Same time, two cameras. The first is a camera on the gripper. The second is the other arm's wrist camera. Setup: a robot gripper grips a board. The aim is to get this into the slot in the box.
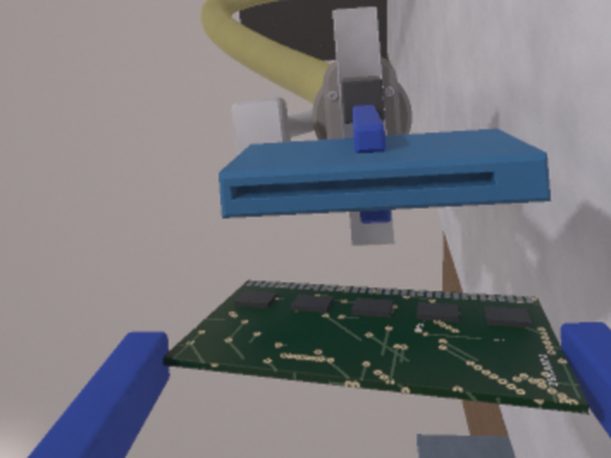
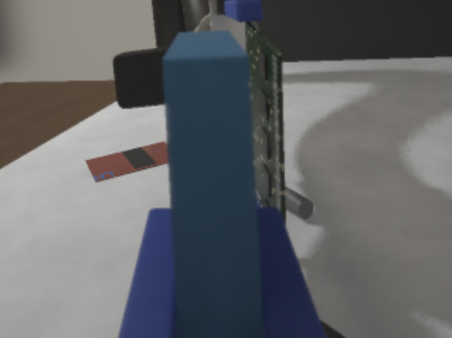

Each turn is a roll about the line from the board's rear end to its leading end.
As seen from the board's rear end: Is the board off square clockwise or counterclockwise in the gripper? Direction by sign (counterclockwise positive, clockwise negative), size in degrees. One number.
-0.5
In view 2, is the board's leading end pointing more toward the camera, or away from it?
Toward
